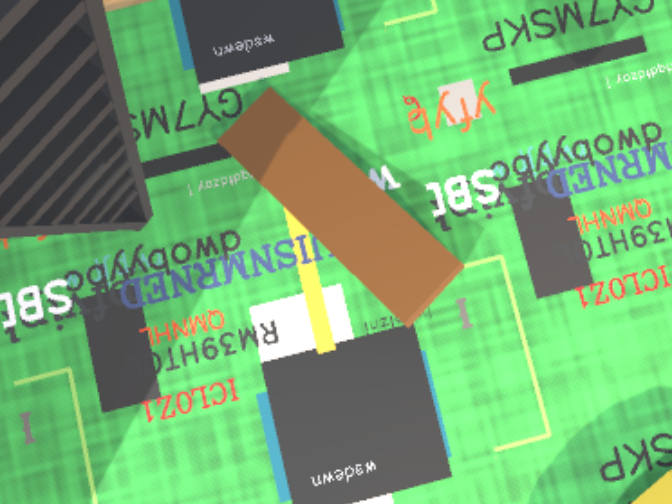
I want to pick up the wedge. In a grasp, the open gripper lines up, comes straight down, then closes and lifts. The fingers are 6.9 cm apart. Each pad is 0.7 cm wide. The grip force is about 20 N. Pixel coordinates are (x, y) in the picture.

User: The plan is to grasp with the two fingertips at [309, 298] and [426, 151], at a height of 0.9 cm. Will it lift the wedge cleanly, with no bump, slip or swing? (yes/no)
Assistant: yes
